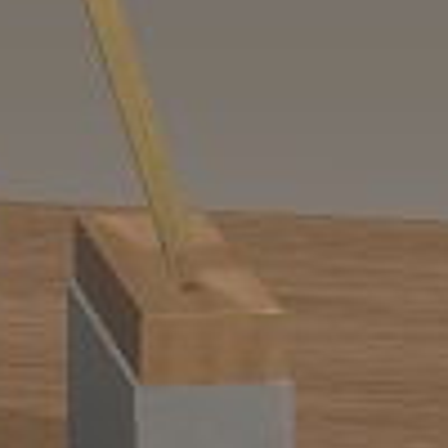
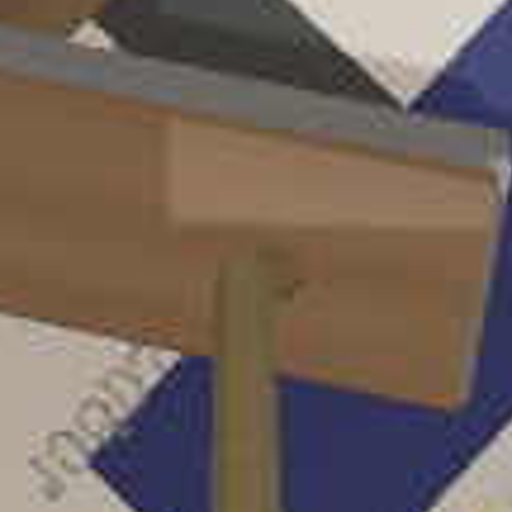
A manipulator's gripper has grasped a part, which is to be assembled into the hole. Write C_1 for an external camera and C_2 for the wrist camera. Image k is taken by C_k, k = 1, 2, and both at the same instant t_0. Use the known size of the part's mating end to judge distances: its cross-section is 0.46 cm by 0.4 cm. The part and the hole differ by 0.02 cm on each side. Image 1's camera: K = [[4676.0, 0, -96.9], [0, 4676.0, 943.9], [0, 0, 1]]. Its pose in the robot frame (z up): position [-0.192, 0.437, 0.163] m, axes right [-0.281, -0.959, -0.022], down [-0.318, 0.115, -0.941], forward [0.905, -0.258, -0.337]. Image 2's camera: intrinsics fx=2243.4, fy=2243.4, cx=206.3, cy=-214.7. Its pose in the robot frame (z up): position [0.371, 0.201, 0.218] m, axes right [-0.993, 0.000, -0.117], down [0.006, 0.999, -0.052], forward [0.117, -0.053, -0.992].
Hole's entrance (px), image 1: [183, 287]
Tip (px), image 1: [180, 251]
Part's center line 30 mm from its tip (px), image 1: [115, 46]
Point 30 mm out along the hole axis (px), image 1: [182, 60]
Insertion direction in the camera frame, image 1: [0.02, 0.94, 0.34]
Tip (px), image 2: [243, 278]
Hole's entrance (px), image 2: [273, 273]
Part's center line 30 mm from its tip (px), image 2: [245, 500]
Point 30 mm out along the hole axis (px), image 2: [234, 346]
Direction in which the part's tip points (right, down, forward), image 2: [0.01, -0.28, 0.96]
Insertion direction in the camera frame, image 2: [0.12, 0.05, 0.99]
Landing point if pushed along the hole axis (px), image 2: [248, 269]
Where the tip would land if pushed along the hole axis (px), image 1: [180, 284]
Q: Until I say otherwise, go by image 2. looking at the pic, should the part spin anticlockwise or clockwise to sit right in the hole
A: clockwise
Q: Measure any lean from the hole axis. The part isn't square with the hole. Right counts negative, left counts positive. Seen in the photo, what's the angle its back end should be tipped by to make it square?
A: 5.8°
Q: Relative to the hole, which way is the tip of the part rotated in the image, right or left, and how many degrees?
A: Left, 5.8 degrees
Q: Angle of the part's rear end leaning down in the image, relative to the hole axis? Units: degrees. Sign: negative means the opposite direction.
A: 19.3
